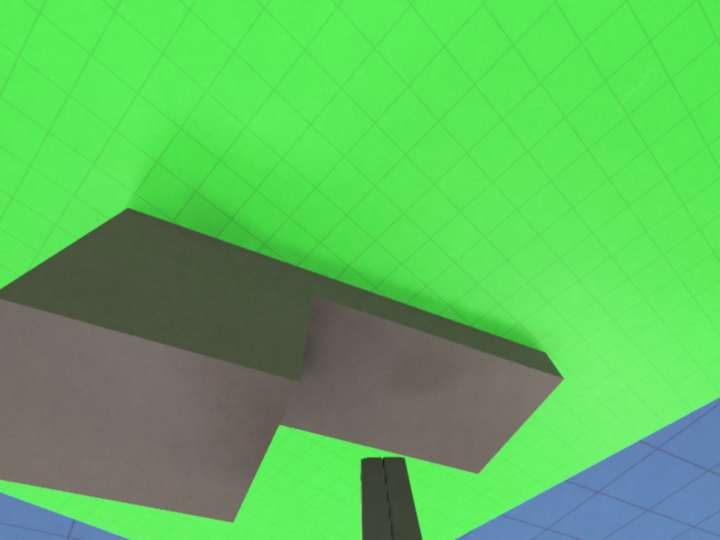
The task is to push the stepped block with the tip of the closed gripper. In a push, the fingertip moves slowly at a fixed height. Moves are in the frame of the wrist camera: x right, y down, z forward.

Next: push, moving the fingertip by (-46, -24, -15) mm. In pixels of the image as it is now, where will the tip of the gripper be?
(214, 404)

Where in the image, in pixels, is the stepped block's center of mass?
(263, 370)

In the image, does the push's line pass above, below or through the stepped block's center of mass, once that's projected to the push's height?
Through it

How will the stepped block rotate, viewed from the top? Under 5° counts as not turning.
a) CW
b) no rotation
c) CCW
b

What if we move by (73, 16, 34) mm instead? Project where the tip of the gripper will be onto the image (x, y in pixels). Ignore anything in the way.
(561, 460)
